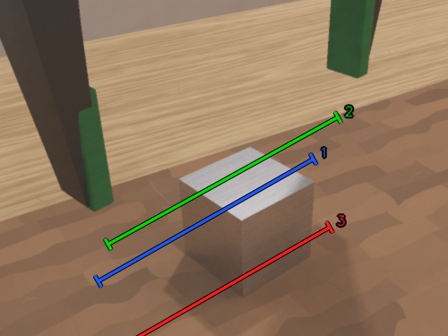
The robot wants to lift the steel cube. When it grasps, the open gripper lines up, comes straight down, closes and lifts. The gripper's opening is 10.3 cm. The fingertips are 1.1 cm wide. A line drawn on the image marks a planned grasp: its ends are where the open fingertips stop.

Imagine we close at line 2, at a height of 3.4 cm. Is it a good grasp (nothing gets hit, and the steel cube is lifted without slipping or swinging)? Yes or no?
No
